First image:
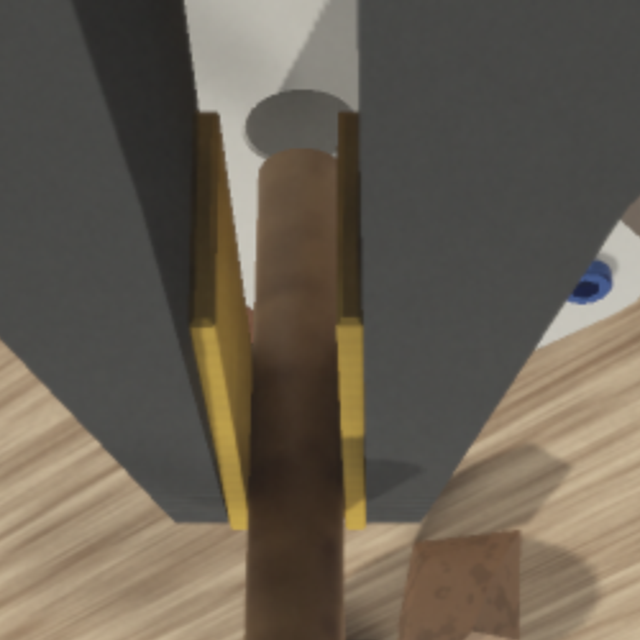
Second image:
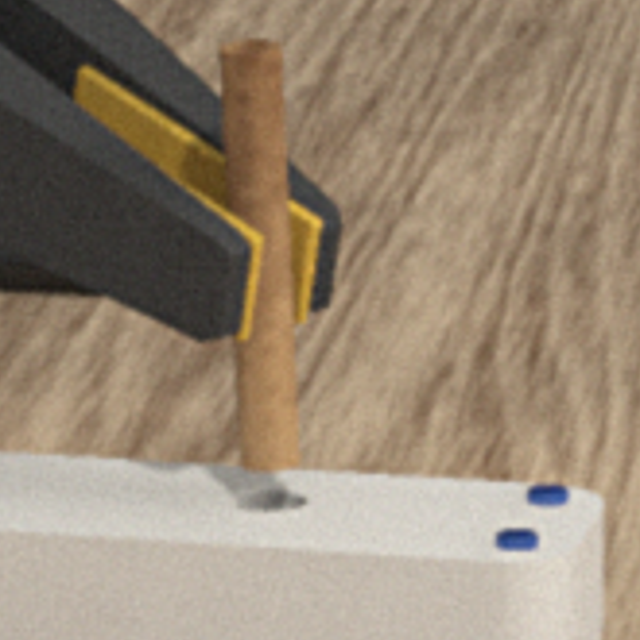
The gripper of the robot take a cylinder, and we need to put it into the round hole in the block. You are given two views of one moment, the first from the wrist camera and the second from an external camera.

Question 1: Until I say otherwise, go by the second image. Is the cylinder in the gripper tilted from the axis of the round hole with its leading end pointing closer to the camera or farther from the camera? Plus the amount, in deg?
farther, 2 degrees
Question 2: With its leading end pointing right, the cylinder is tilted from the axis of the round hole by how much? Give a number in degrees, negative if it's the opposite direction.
2
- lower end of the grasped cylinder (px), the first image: (302, 176)
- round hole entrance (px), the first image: (300, 128)
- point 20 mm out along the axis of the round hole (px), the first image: (312, 377)
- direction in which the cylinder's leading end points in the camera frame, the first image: [0.01, -0.86, 0.51]
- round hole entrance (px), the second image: (268, 500)
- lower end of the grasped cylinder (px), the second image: (269, 463)
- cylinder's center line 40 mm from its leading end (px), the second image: (251, 64)
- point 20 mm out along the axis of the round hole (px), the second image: (267, 302)
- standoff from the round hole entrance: 0.0039 m
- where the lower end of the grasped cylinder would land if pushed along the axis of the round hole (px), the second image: (269, 500)
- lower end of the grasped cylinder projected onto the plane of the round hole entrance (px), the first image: (300, 131)
